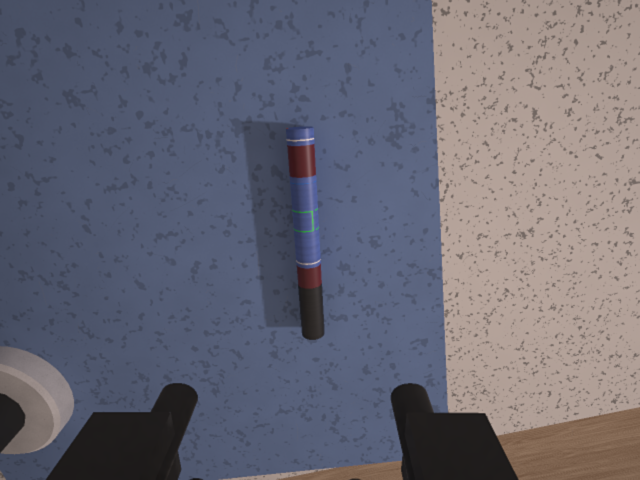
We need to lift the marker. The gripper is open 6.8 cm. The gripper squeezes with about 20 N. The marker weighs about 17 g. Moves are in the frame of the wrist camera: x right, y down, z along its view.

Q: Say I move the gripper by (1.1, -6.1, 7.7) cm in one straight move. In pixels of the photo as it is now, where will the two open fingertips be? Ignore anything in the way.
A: (262, 228) and (384, 228)

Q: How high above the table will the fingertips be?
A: 3.6 cm

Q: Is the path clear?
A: Yes
